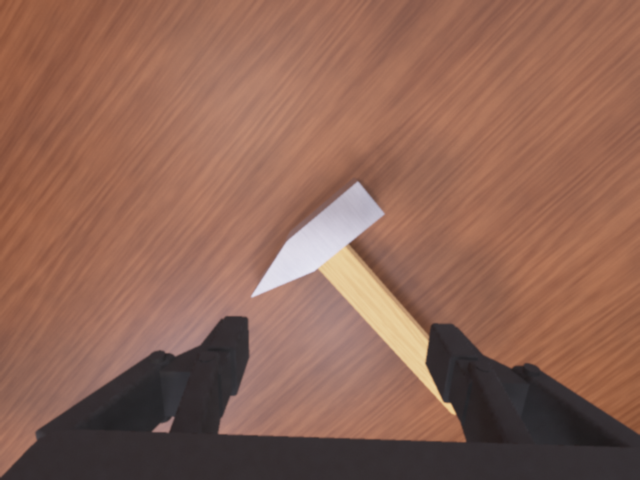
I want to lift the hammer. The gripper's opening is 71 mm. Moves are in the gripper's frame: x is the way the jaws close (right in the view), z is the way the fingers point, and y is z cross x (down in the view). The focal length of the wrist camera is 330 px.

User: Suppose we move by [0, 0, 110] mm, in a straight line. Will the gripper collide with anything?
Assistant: Yes

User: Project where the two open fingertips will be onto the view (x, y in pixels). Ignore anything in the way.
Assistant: [281, 250] and [379, 254]
